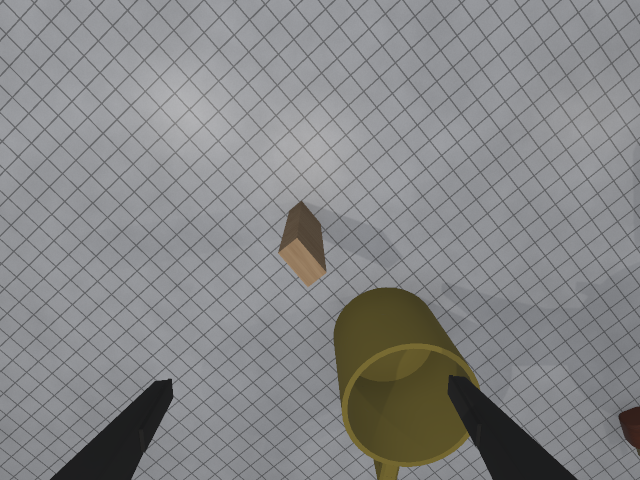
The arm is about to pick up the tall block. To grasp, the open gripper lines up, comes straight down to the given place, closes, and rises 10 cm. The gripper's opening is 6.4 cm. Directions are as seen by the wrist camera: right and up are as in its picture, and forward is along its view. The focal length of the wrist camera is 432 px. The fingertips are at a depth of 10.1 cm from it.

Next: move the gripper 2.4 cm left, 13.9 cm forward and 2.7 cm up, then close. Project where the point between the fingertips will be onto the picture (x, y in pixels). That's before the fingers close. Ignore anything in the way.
(272, 253)

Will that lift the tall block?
No.
